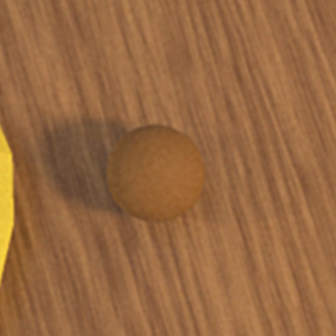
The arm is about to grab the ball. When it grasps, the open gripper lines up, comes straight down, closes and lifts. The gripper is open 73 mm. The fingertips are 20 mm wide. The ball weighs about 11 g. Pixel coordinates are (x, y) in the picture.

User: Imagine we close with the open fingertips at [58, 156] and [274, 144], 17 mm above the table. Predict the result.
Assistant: It's held firmly, and lifts cleanly.
